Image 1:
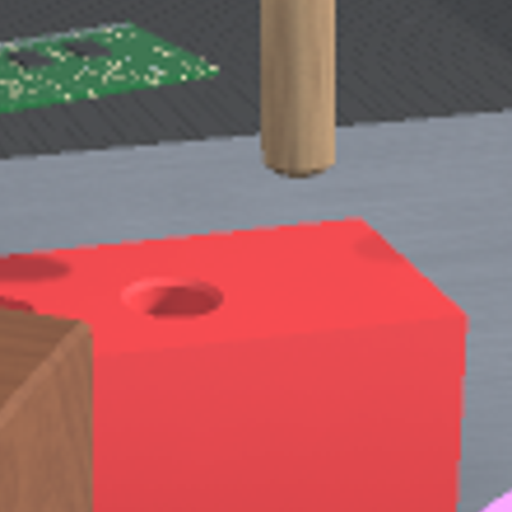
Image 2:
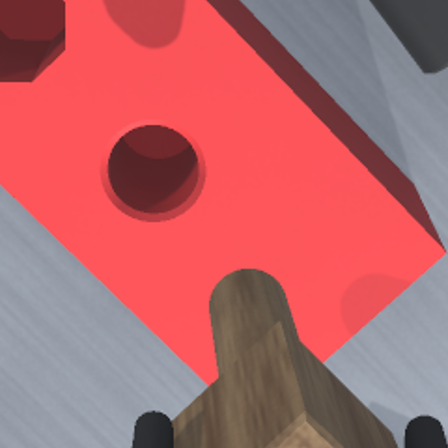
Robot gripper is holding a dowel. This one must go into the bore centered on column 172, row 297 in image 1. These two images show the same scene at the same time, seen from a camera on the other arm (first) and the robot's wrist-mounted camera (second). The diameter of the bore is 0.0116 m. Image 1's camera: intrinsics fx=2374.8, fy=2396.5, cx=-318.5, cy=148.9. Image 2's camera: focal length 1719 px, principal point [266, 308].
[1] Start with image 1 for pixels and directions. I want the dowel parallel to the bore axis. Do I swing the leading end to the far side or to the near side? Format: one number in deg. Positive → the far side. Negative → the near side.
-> +3

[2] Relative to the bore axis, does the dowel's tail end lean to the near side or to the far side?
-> far side

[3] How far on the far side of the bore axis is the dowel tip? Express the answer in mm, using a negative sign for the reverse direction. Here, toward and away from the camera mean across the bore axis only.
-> +5.6

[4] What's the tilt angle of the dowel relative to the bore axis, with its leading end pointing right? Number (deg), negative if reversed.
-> +2
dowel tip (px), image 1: [299, 170]
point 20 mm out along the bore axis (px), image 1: [173, 154]
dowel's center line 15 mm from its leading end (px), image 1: [298, 58]
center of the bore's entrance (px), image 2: [153, 171]
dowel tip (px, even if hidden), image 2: [247, 303]
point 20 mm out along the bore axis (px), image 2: [148, 213]
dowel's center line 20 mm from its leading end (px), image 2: [258, 352]
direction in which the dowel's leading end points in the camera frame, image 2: [-0.07, -0.27, 0.96]
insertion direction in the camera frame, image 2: [-0.04, -0.32, 0.95]
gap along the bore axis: 16.1 mm
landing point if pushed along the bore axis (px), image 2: [244, 264]
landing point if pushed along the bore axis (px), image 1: [295, 284]

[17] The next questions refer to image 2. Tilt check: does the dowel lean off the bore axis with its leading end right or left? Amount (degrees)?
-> 2° left

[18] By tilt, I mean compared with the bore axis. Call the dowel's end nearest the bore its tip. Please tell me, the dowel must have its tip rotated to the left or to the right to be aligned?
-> To the right.

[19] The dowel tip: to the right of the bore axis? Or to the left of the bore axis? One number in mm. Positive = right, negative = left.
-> +11.6
